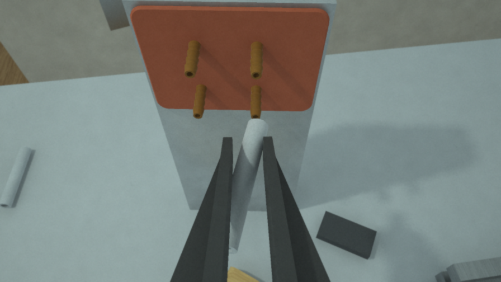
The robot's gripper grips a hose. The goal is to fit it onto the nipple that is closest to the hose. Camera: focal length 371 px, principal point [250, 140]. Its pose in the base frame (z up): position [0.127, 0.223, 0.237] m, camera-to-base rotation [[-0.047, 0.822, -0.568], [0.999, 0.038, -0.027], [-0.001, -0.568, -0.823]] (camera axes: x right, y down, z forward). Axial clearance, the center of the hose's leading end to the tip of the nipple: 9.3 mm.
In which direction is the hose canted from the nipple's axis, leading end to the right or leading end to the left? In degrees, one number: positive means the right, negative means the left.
+11
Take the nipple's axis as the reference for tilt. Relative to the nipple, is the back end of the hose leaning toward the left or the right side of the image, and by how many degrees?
Toward the left side, 11 degrees
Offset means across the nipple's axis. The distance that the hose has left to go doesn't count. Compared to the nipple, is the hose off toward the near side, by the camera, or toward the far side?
Toward the near side, 6.5 mm.
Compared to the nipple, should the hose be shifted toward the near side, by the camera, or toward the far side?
Toward the far side, 6.5 mm.
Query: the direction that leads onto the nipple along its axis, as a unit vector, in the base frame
[-1.00, -0.02, 0.00]
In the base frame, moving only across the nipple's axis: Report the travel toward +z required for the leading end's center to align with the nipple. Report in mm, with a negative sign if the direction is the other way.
-6.6
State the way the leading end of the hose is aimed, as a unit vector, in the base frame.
[-0.98, 0.18, 0.00]
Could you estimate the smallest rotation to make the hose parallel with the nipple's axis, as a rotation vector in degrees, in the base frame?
[0, 0, 11]
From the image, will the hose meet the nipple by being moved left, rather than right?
Yes
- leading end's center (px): [258, 124]
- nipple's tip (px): [255, 117]
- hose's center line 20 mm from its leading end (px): [247, 164]
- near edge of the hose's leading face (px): [258, 118]
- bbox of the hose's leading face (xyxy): [248, 118, 268, 131]
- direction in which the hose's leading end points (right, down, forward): [0.22, -0.80, 0.56]
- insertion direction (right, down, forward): [0.03, -0.82, 0.57]
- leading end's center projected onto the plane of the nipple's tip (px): [258, 107]
